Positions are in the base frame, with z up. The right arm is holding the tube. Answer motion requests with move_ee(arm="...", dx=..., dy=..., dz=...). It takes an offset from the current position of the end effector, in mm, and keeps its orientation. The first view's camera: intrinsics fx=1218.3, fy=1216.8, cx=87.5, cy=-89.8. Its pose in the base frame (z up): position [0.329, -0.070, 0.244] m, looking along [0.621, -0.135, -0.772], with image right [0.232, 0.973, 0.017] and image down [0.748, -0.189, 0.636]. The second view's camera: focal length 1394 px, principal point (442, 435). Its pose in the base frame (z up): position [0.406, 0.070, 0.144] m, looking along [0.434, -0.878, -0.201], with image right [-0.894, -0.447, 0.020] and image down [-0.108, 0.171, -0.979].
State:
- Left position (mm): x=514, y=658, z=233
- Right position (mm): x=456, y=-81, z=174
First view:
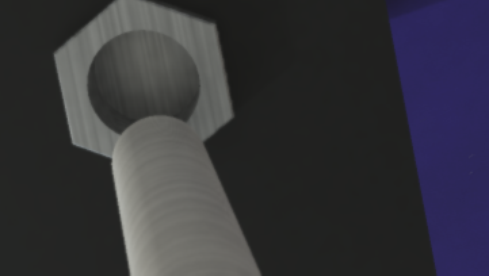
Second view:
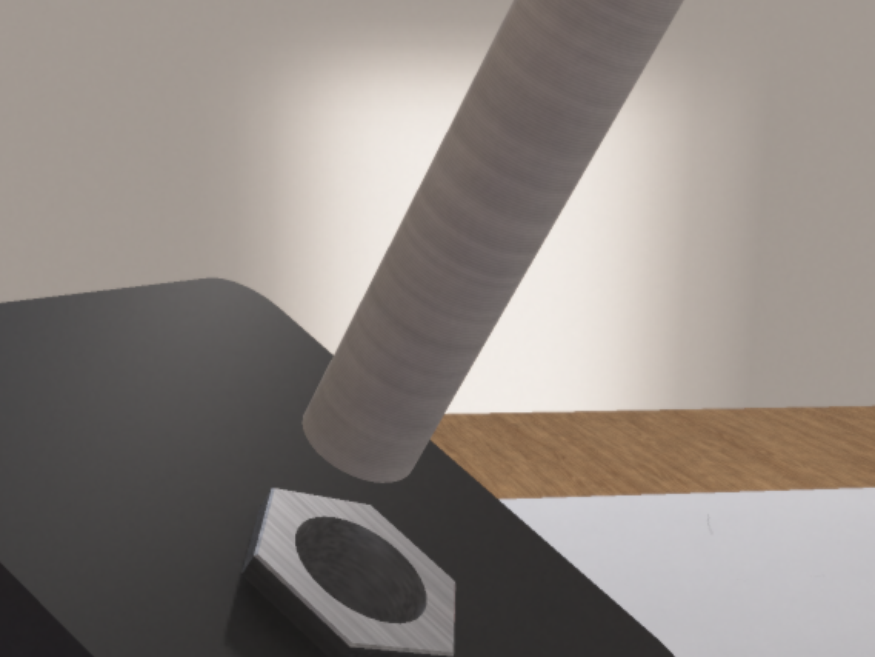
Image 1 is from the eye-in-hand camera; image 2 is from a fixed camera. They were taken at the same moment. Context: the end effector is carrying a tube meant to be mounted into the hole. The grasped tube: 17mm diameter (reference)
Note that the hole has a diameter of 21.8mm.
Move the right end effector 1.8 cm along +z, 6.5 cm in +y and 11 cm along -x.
move_ee(arm="right", dx=-110, dy=65, dz=18)
